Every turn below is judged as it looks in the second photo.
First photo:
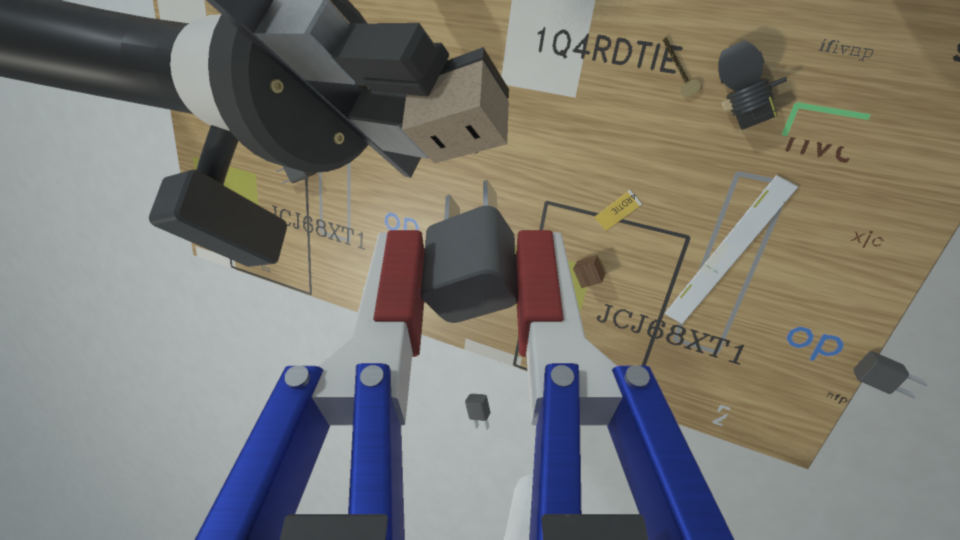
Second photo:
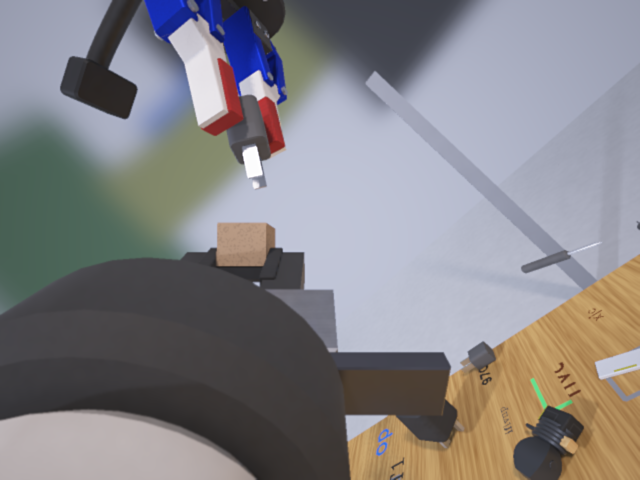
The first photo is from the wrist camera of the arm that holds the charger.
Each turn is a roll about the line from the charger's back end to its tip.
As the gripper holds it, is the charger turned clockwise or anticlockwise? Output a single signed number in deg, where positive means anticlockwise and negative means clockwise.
-27

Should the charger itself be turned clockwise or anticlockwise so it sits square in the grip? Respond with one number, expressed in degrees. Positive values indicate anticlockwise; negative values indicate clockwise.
+27
